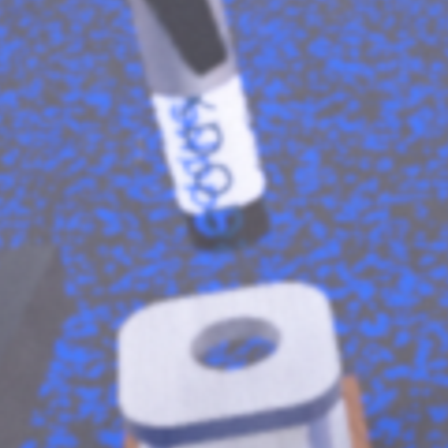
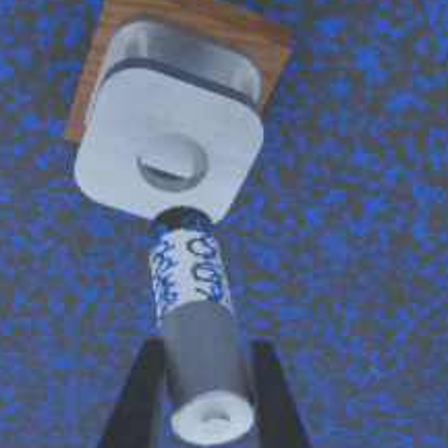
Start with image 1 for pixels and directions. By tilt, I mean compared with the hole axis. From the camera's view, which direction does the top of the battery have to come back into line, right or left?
Right
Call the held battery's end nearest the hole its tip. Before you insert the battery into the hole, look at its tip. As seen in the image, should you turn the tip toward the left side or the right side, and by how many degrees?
The left side, 3.3 degrees
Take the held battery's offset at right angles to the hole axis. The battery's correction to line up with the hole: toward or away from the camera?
Toward
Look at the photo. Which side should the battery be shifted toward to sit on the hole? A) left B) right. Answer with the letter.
A
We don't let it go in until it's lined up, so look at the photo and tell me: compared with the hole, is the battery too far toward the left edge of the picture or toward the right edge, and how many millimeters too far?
Toward the right edge, 3 mm
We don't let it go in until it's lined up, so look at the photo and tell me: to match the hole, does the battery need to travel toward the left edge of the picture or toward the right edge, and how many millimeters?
Toward the left edge, 3 mm
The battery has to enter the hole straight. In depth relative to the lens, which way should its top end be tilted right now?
Toward the lens
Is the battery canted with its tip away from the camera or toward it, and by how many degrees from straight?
Tip toward the camera, 8.3°
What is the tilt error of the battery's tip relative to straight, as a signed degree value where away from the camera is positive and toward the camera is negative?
-8.3°
